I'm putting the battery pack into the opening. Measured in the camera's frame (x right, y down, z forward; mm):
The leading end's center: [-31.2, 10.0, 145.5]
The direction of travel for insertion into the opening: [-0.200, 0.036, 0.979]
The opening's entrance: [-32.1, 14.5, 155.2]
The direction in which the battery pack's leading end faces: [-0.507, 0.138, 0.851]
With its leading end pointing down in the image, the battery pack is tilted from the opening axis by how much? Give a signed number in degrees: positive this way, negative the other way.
6
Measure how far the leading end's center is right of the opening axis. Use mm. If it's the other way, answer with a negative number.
-1
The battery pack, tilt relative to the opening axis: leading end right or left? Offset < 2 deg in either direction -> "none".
Left
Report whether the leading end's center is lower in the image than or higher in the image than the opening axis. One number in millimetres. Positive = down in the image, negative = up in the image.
-4
